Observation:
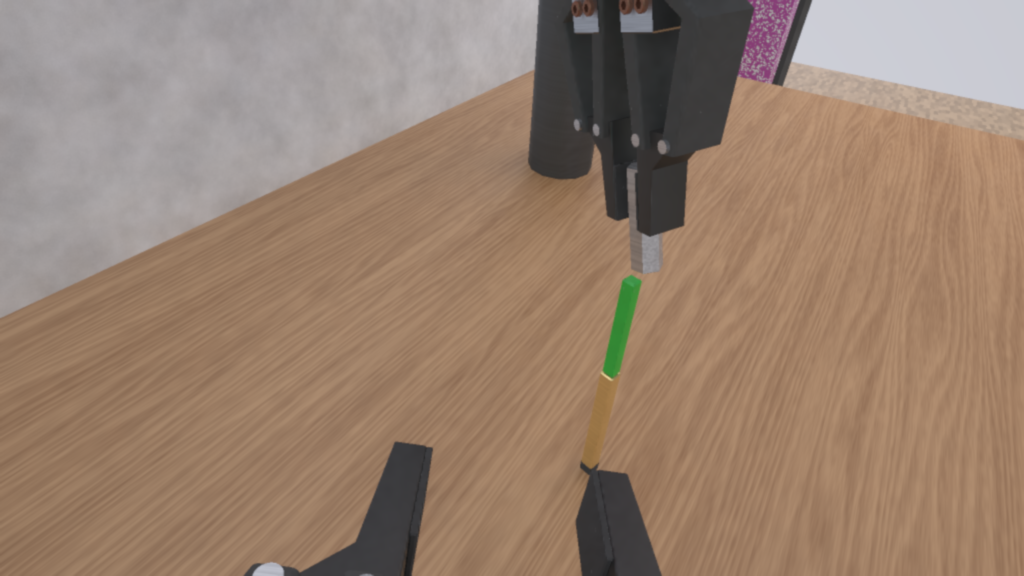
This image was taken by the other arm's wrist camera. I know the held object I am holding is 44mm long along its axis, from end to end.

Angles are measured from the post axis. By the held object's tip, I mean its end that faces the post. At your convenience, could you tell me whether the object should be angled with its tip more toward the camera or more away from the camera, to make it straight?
Away
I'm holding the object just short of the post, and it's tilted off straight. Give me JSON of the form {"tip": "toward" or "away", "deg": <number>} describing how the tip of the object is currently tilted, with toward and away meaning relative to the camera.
{"tip": "toward", "deg": 7}
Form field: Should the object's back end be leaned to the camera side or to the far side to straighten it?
The back end should be leaned 7° to the camera side.
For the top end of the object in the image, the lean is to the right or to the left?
left
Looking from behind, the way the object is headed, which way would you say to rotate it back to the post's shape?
Counterclockwise.
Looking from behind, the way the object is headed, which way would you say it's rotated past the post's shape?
Clockwise.
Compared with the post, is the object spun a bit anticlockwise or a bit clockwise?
clockwise
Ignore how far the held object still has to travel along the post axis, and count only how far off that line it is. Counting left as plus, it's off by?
-5 mm
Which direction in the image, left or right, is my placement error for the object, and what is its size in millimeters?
Right, 5 mm
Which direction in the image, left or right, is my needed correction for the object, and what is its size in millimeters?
Left, 5 mm
